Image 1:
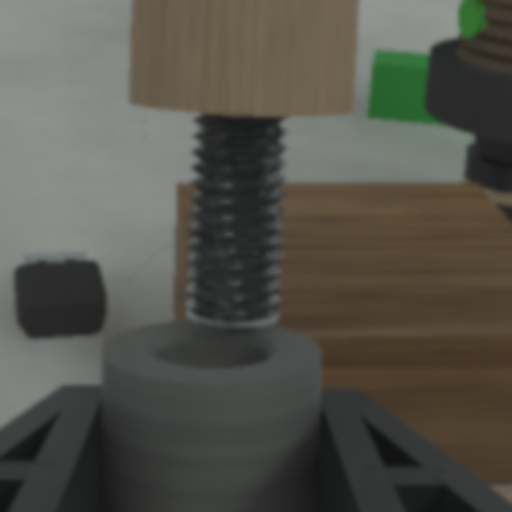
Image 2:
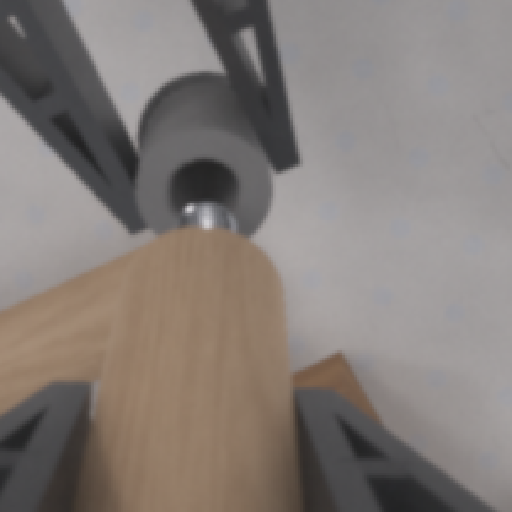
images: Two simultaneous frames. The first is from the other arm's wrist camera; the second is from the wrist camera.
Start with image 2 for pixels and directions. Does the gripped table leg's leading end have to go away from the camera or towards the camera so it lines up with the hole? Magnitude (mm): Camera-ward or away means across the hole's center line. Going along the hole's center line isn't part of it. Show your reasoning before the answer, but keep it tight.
Image 2: tip at (206, 229), hole at (204, 193)
Image 1: tip at (232, 317), hole at (212, 348)
Let g be the gap along the axis, d the offset away from image 2's camera, and s the offset to the right in image 2
s ≈ 0.3 mm
In image 2 it looks 5.7 mm out along the axis: 0.41 g + 0.91 d = 5.7
In image 1 it looks 3.2 mm out along the axis: 0.96 g + 0.26 d + 0.12 s = 3.2
Solving: g = 1.8 mm, d = 5.4 mm
Answer: Towards, 5.4 mm
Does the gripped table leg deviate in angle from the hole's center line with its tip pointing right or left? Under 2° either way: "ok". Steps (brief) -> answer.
Tip at (206, 229)
50 mm back along its center line: (194, 426)
If it were straight, that would be at (205, 427)
The difference has a component of 11.0 px left
At about 8.95 px/mm, that's 11.0 / 8.95 = 1.2 mm
Its tail end leans asin(1.2 / 50) = 1° that way, so its tip points right
Answer: ok
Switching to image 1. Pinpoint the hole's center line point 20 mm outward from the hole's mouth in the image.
(215, 148)
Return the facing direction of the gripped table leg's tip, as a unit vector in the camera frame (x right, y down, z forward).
[-0.04, 0.99, 0.12]
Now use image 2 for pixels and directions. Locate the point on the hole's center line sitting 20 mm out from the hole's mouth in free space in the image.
(203, 251)
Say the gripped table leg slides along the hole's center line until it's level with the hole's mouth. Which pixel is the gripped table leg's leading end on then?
(206, 224)
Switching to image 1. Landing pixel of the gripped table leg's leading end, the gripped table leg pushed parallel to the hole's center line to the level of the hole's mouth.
(232, 334)
